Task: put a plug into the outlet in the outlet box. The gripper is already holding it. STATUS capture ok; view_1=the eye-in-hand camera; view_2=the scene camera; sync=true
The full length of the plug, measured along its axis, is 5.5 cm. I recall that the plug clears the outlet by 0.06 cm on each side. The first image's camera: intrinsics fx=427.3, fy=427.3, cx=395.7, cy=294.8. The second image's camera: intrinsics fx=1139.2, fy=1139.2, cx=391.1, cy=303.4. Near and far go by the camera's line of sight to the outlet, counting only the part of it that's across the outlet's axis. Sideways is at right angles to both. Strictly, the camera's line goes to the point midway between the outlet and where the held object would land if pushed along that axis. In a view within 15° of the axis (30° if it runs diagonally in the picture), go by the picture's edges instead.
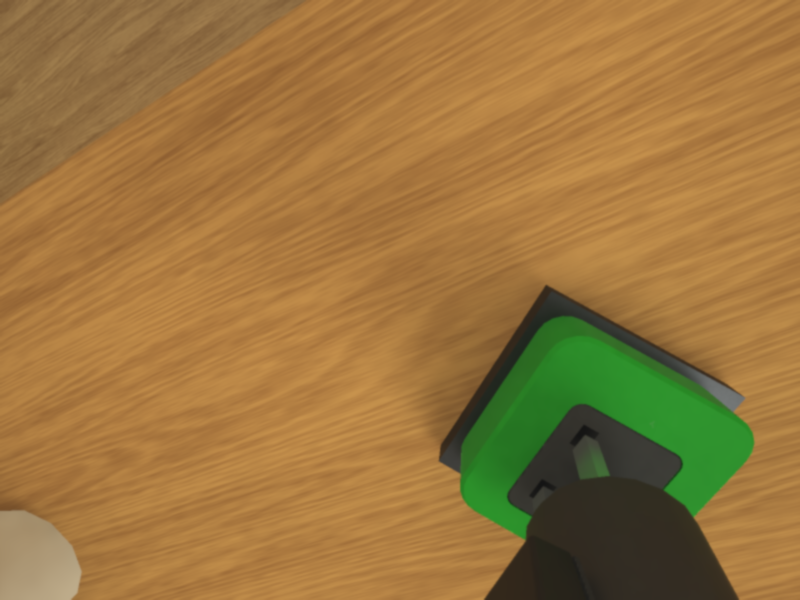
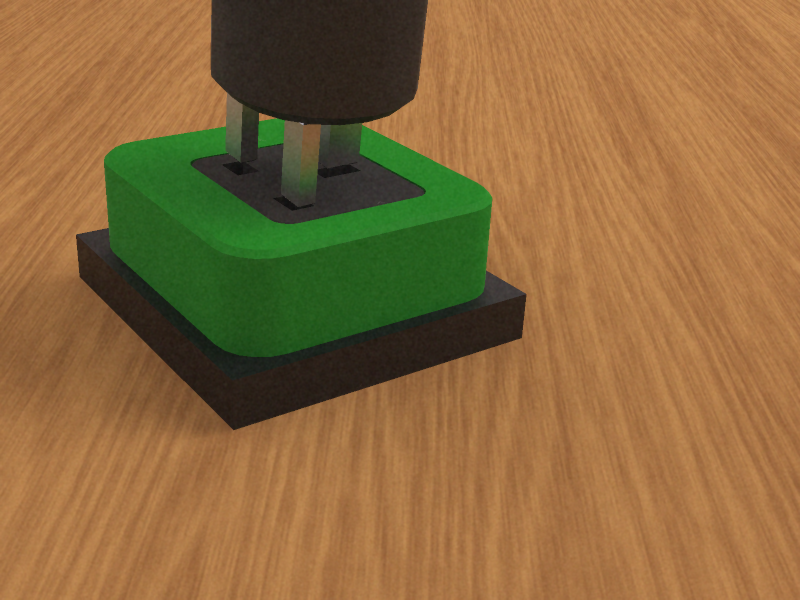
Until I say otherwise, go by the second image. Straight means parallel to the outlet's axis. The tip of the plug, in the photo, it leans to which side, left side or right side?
left
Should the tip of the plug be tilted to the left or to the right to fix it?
The tip should be tilted to the right.
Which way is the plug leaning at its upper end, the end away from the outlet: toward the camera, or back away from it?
Toward the camera
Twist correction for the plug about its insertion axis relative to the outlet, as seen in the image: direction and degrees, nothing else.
clockwise 1.9°
